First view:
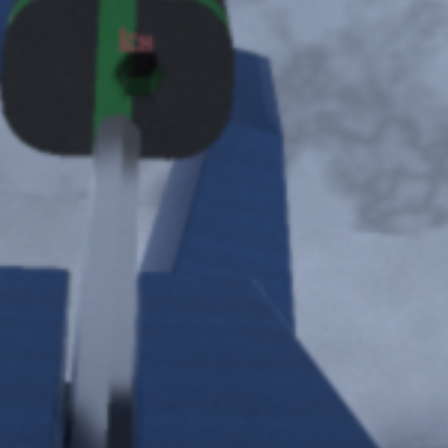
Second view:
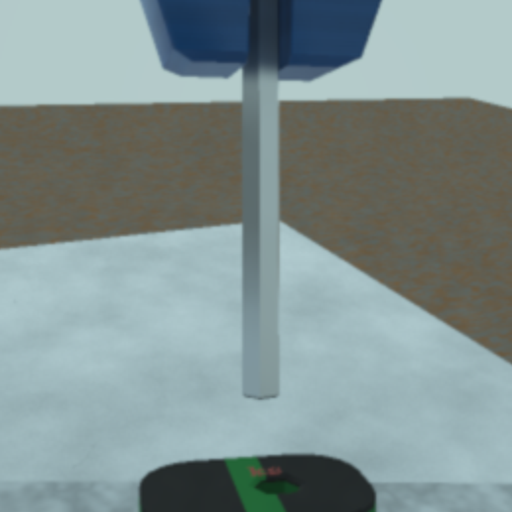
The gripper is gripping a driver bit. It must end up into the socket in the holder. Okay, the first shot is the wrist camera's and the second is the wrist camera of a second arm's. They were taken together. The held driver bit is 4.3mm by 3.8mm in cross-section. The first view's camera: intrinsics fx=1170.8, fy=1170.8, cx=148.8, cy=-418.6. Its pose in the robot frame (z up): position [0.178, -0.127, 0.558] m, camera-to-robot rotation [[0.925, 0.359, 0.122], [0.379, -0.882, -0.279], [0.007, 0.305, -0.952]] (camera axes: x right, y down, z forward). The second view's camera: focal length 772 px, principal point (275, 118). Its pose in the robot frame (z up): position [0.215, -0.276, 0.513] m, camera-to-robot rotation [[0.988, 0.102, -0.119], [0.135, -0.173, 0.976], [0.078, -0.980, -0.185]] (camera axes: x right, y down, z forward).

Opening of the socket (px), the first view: (139, 76)
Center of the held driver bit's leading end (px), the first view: (117, 134)
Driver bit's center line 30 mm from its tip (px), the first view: (102, 360)
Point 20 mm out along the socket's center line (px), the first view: (140, 185)
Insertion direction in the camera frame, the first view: [-0.01, -0.04, 1.00]
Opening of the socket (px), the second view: (277, 483)
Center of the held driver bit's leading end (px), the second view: (261, 394)
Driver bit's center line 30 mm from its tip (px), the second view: (260, 103)
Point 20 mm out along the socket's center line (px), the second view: (279, 288)
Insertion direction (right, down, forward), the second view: [-0.01, 1.00, -0.08]
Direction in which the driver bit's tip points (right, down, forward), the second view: [0.00, 1.00, -0.07]
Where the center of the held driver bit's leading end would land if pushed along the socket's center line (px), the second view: (260, 489)
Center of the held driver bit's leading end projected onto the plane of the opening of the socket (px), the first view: (119, 86)
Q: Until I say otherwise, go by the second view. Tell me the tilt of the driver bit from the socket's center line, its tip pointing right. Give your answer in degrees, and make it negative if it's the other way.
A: 1
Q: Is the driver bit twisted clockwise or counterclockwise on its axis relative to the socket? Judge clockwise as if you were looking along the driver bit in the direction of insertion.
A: Counterclockwise
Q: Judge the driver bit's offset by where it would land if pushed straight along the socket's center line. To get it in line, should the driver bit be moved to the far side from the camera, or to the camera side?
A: To the far side from the camera, 1.6 mm.
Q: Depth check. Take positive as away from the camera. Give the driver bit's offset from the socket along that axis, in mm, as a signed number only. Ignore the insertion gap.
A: -1.6
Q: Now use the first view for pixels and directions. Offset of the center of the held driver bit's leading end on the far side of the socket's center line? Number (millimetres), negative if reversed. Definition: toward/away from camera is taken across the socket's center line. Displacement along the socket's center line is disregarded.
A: 1.1
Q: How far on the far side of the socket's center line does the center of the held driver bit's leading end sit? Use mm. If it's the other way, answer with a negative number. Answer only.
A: 1.1
